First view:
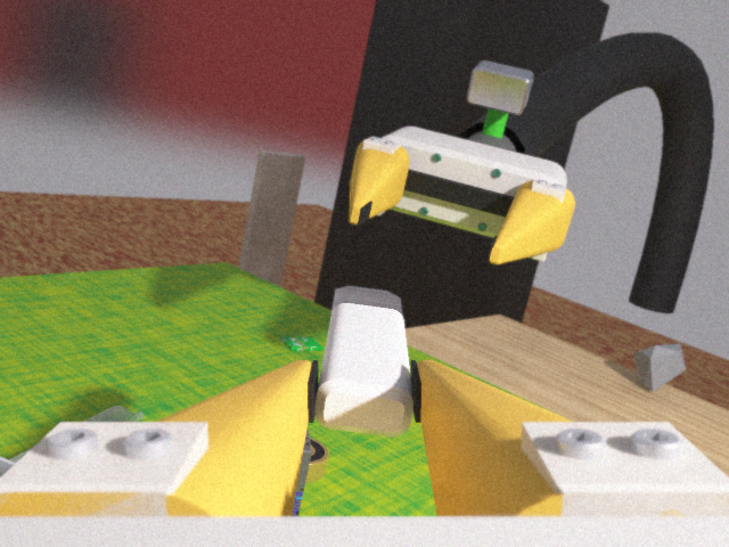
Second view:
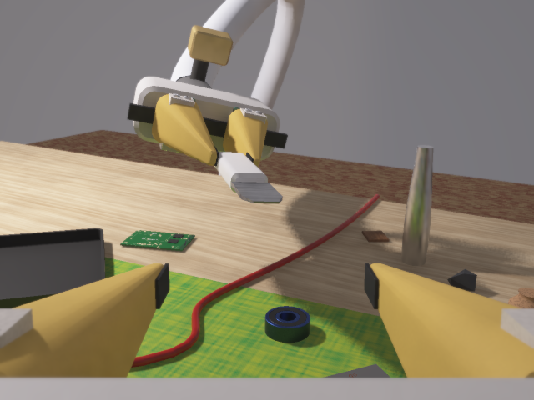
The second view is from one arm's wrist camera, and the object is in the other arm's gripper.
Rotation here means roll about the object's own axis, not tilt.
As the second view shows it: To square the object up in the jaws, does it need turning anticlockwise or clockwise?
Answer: Clockwise
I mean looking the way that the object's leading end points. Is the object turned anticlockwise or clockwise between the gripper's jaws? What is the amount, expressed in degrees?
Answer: Clockwise, 8°
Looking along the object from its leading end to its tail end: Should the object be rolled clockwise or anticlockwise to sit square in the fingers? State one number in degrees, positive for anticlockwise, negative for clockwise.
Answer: -8
